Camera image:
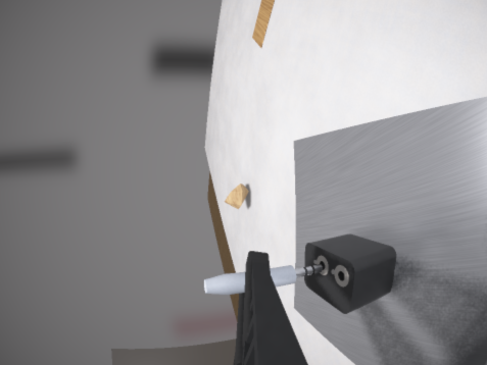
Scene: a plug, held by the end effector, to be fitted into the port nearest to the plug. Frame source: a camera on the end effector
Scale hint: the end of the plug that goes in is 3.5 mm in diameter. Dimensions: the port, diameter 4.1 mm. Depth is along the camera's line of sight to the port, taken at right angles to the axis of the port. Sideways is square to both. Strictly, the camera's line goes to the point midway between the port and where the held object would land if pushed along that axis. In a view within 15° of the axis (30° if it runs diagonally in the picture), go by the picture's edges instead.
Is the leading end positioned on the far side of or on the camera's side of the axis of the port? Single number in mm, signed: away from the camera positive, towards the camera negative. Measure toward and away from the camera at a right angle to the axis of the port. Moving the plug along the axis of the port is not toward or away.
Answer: -0.8
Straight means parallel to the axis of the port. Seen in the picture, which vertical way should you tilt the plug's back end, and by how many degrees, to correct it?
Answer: Down, 2°
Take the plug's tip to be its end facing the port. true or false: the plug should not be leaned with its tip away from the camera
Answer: true
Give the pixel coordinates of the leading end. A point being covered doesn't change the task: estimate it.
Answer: (320, 268)
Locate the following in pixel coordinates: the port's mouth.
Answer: (322, 265)
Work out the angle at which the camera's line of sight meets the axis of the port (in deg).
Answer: 57
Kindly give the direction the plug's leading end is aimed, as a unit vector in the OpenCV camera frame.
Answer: [0.95, 0.01, 0.33]
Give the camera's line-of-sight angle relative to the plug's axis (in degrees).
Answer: 55
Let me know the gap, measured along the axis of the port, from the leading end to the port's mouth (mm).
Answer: 1.5
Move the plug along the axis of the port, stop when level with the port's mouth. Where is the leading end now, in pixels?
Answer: (323, 267)
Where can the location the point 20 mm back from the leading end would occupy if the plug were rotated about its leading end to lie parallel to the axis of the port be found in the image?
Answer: (276, 278)
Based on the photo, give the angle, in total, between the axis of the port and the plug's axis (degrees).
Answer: 3
